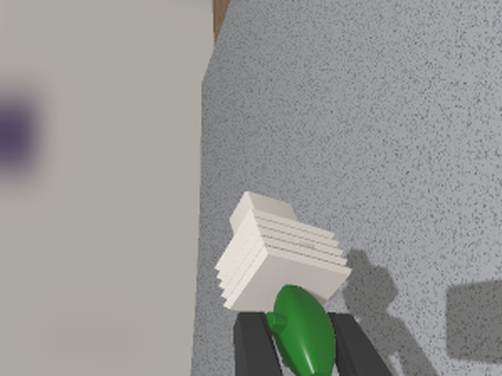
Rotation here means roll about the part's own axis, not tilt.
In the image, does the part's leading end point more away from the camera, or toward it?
away
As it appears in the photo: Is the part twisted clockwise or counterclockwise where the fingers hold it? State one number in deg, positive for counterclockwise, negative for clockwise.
-13
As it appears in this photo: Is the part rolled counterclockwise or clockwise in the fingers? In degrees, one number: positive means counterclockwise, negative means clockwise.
-13
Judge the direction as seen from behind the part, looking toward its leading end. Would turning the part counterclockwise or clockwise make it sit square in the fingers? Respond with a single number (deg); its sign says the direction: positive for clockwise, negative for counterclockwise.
-13
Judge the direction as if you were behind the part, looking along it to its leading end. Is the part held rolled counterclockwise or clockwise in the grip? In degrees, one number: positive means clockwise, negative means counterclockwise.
+13
